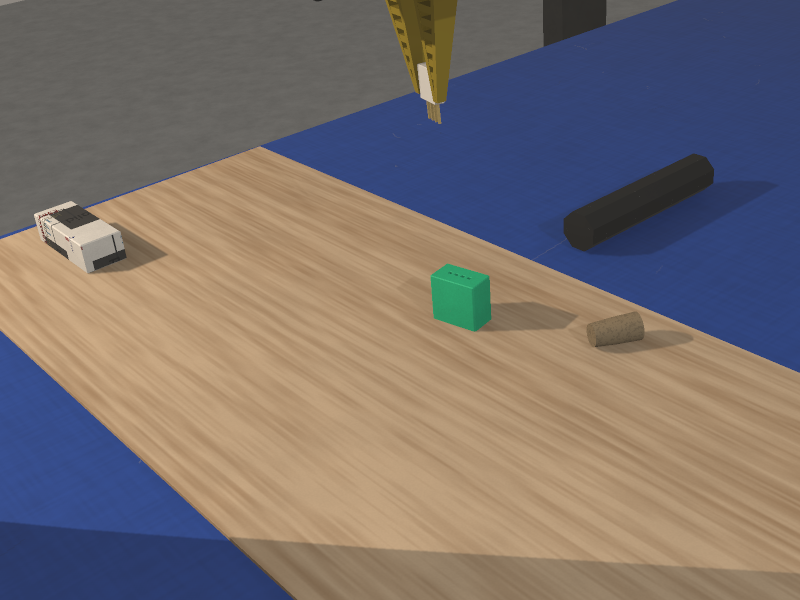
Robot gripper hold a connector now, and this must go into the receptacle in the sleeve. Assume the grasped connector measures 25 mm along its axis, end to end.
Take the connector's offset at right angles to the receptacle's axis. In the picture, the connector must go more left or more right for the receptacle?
More right

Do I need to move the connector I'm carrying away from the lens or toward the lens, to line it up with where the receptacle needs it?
I need to move it toward the lens.

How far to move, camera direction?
15.2 mm toward the camera.

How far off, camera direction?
15.2 mm too far from the camera.
